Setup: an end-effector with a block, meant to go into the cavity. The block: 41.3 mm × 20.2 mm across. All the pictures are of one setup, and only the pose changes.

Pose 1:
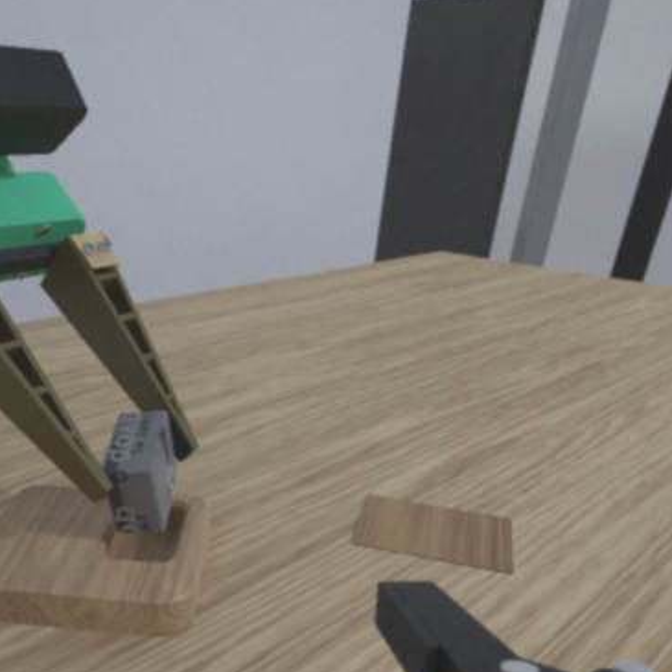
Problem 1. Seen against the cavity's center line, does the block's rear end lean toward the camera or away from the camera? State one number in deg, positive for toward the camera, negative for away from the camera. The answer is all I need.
11

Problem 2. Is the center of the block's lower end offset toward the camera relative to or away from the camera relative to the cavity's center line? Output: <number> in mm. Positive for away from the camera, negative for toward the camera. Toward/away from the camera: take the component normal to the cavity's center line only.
5

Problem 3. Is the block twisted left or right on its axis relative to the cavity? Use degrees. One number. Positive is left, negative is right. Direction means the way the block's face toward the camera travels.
0

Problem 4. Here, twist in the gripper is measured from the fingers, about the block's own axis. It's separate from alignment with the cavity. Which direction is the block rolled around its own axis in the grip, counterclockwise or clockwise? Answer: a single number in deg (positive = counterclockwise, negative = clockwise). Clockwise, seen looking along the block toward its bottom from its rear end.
32

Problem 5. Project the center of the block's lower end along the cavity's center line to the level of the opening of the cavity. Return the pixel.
(148,521)

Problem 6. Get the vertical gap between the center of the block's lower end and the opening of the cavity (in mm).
10

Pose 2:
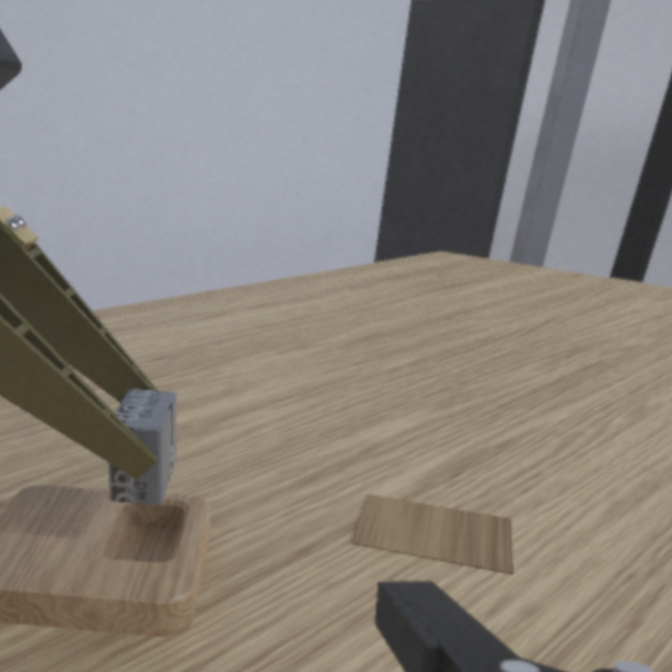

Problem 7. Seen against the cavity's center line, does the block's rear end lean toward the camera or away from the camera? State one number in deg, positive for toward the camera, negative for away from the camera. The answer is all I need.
0

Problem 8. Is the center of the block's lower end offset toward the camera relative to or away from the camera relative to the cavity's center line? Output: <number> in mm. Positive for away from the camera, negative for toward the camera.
0

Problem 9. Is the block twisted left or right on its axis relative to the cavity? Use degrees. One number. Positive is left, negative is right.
0

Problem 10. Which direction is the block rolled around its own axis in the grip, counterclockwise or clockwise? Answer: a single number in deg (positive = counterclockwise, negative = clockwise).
0

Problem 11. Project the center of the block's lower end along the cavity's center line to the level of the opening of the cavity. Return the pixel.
(145,527)

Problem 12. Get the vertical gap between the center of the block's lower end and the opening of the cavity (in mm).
21

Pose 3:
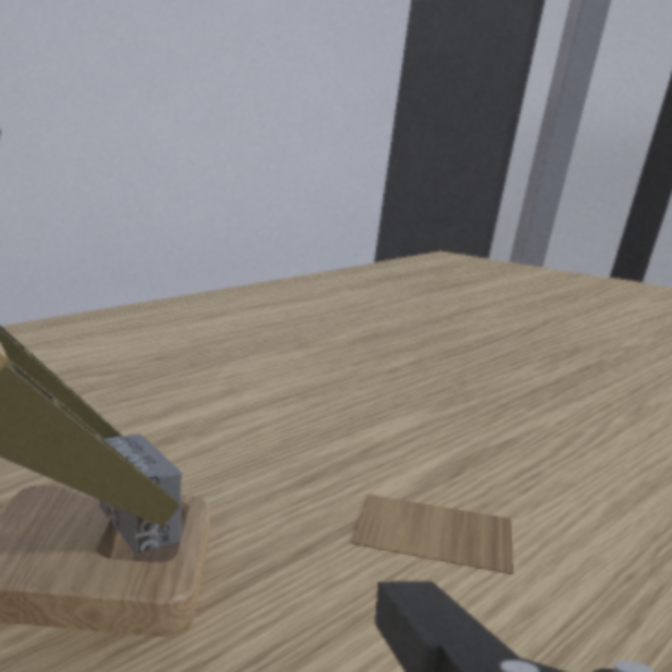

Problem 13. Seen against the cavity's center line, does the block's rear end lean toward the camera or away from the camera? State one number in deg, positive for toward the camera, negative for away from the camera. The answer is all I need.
0

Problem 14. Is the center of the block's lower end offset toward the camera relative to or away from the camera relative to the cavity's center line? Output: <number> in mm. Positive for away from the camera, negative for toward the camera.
-4

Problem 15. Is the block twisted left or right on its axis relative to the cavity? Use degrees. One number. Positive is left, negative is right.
-32

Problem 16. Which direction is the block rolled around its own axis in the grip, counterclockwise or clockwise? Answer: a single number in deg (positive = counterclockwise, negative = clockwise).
6

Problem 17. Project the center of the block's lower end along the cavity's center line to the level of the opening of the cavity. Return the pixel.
(139,532)

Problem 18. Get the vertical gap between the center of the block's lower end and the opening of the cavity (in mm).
4

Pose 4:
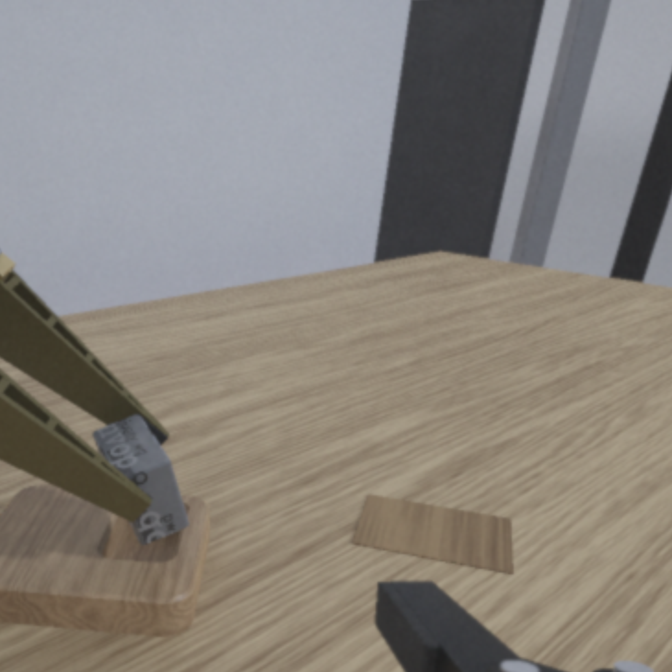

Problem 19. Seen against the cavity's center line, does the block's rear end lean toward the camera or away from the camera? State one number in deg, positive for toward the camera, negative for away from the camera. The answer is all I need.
8

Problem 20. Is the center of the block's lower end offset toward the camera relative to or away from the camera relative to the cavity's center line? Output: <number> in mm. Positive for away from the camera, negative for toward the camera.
-9

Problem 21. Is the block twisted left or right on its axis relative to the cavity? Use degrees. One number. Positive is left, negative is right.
-26

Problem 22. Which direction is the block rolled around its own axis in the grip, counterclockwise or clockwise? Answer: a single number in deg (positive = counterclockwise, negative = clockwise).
25

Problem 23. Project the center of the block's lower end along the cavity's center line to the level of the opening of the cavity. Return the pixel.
(150,537)

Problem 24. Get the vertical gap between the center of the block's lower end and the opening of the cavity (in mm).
13
